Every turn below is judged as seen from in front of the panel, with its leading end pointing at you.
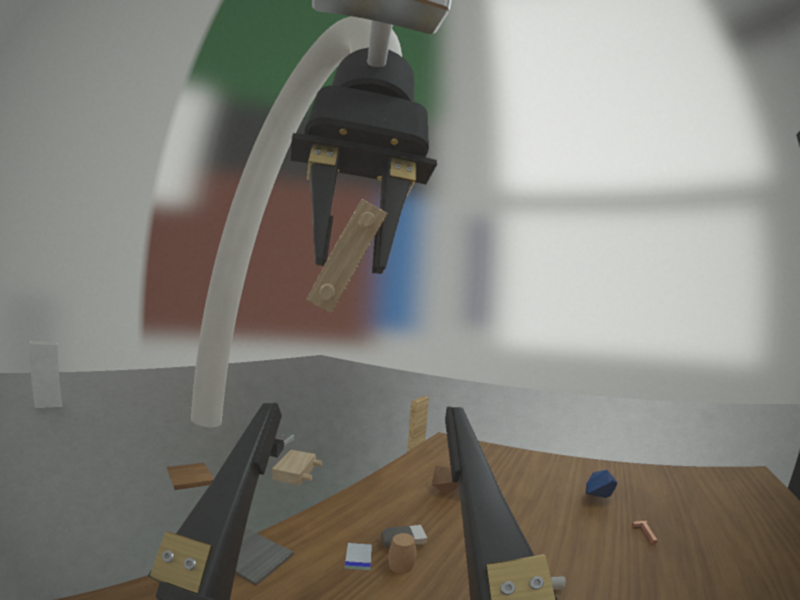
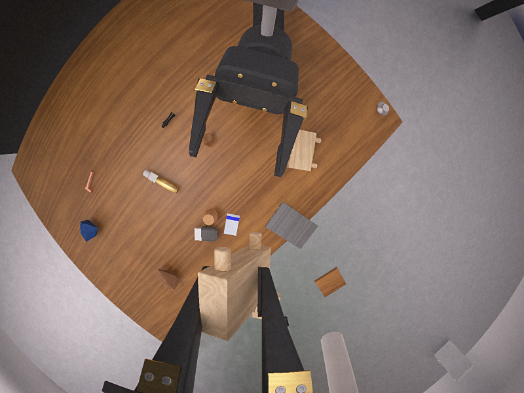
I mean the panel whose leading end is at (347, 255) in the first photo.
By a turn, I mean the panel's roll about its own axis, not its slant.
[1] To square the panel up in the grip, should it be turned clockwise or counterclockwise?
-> Counterclockwise
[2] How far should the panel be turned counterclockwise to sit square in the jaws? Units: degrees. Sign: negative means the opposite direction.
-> 21
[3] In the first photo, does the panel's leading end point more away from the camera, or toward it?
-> Toward
